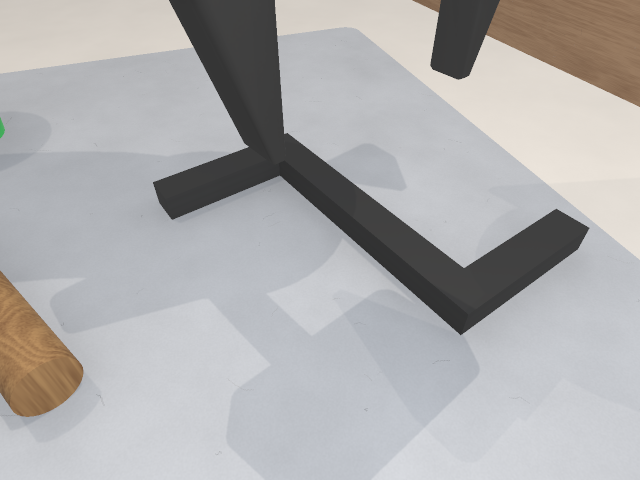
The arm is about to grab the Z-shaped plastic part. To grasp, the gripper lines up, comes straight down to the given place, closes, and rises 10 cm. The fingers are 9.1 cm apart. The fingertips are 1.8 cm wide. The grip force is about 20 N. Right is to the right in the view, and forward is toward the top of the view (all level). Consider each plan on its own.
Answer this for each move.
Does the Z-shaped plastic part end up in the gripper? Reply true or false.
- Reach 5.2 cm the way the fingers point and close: true
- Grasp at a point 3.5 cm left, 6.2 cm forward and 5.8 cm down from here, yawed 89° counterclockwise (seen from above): false
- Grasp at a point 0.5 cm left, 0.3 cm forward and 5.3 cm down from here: true
